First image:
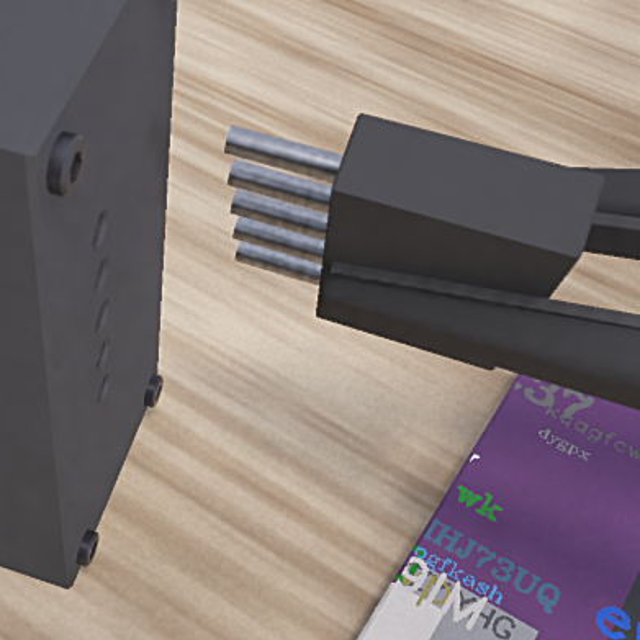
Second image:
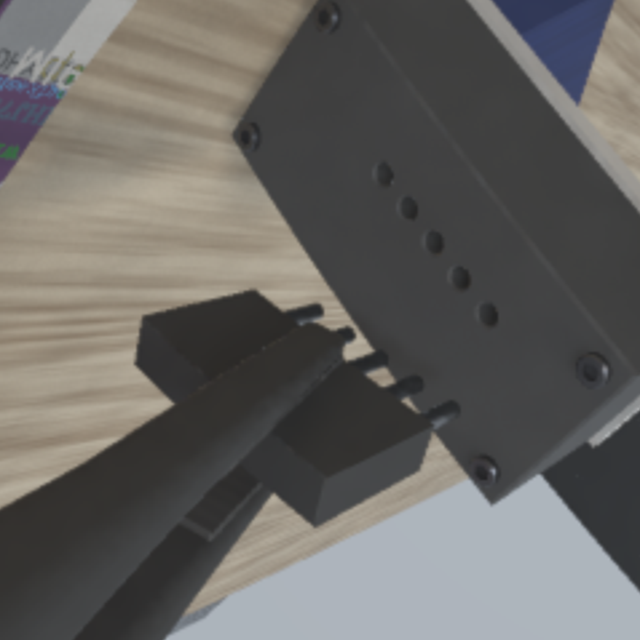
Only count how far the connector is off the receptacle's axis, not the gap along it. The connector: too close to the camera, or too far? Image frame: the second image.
Too far
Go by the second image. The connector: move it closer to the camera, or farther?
Closer
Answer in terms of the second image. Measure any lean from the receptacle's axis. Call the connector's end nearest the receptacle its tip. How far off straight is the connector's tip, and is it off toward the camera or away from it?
2°, away from the camera
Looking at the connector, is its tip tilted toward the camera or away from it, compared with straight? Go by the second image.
away
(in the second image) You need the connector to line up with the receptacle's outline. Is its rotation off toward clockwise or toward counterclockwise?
It's off toward counterclockwise.
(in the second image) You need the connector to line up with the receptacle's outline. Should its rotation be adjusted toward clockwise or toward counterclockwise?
It should be adjusted toward clockwise.
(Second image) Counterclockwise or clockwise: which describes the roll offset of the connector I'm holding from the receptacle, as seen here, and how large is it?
Counterclockwise, 22°.
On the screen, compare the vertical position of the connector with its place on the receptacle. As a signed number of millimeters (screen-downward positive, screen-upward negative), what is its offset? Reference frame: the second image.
+16.0 mm
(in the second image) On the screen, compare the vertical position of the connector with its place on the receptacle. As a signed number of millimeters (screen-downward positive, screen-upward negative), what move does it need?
-16.0 mm
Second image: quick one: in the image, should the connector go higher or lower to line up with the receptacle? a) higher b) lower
a
